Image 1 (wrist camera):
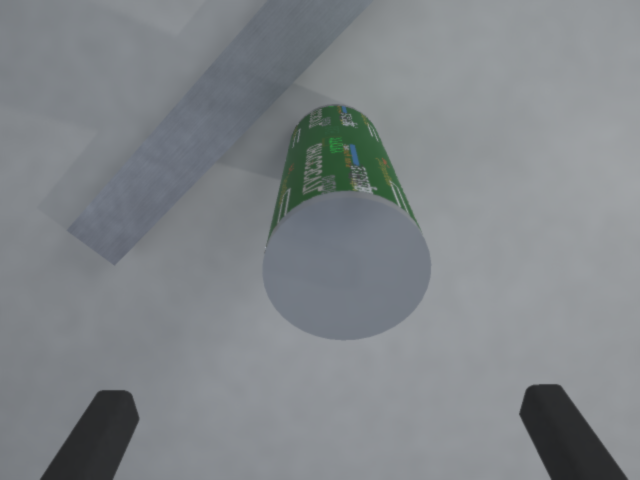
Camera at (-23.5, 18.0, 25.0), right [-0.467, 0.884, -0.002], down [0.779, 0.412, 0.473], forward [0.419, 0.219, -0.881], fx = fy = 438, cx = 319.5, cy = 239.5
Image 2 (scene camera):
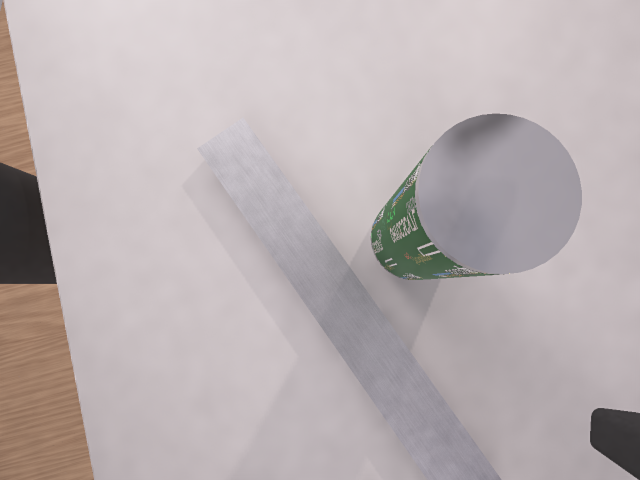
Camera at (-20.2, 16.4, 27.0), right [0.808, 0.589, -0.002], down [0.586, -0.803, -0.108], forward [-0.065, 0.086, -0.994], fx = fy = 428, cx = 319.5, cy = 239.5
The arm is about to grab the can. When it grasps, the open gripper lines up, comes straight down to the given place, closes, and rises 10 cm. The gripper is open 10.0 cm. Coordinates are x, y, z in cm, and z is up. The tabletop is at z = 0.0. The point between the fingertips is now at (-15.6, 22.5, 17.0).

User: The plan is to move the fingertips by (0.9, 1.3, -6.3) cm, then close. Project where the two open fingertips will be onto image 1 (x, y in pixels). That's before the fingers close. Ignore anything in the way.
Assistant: (219, 304) and (469, 300)

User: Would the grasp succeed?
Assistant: No.

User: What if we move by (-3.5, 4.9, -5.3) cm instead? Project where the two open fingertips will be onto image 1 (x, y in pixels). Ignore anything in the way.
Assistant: (354, 271) and (636, 267)
